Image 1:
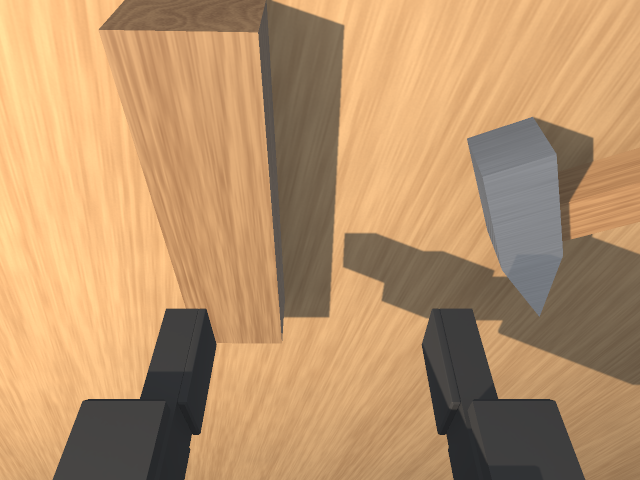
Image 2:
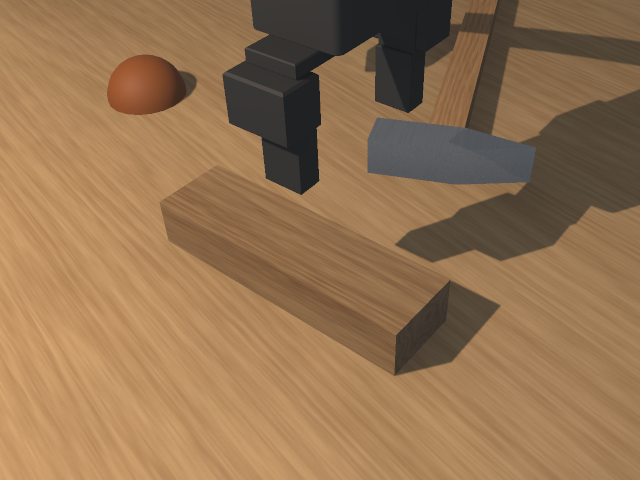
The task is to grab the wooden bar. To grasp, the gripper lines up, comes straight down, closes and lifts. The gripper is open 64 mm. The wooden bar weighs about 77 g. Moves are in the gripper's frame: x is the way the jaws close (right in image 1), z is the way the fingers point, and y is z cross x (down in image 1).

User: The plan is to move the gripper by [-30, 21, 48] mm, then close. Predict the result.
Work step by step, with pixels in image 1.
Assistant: Open fingertips: [165, 257] and [323, 257]
Their height above the table: 12 mm
Way in: clear.
The fingers overlap it by 13 mm from their tips.
Width at the pads: 38 mm
Once gripped, the pads press on it head-on.
Weight: about 77 g
Center of mass: [223, 211], 25 mm horizontally from the middle of where it's gripped
The pads can hold that.
Answer: It's held firmly, and lifts cleanly.

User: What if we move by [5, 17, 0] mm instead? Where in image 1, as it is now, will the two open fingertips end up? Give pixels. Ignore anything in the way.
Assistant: [235, 356] and [432, 356]

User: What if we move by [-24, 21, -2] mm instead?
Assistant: [149, 368] and [344, 368]

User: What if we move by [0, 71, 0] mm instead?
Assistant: [240, 426] and [397, 426]

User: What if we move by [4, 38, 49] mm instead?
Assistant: [254, 281] and [401, 281]

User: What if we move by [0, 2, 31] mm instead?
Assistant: [227, 254] and [410, 254]

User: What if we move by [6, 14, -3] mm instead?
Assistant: [235, 361] and [438, 361]

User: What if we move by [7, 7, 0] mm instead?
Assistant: [238, 338] and [445, 338]

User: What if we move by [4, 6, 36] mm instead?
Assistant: [242, 251] and [418, 251]
